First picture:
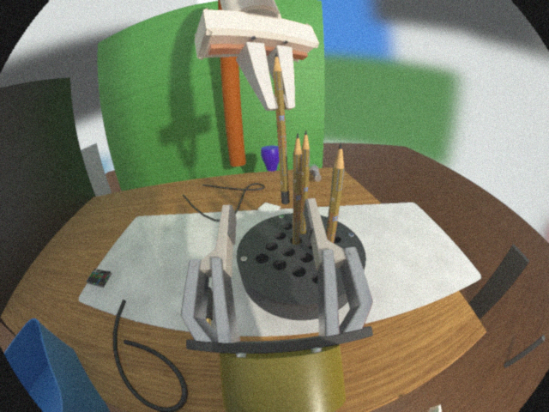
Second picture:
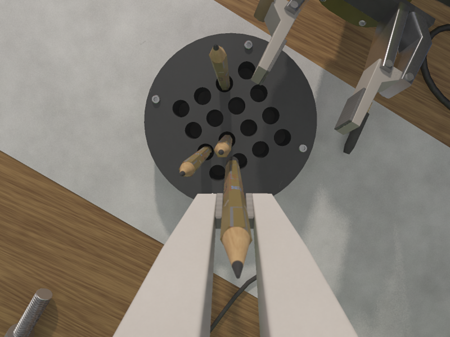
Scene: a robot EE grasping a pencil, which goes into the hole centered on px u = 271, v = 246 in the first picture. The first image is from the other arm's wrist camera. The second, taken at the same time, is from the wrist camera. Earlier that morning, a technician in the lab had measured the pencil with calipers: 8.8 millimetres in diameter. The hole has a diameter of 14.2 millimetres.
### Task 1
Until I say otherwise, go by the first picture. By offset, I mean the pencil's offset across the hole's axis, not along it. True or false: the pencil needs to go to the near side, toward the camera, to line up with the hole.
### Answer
True
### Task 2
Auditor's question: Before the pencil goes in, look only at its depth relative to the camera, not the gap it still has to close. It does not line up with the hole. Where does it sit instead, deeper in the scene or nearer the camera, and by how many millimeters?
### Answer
Deeper in the scene, 16.8 mm
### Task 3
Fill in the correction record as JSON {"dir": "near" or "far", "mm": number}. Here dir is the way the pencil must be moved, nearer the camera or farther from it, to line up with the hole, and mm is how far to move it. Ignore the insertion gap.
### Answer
{"dir": "near", "mm": 16.8}
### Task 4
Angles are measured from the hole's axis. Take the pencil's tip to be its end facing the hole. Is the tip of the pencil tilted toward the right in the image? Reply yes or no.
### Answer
yes
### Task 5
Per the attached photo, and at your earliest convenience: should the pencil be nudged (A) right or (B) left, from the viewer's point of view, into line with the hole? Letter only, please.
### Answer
B
